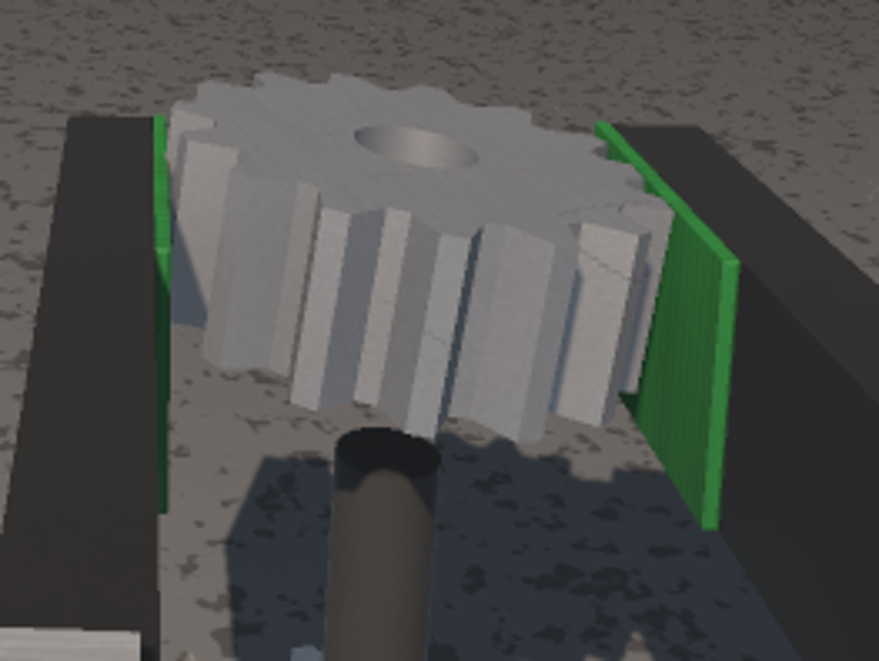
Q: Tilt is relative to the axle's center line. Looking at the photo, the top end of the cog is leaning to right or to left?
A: right
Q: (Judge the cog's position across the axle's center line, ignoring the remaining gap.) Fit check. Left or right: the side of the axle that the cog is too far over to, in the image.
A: Left
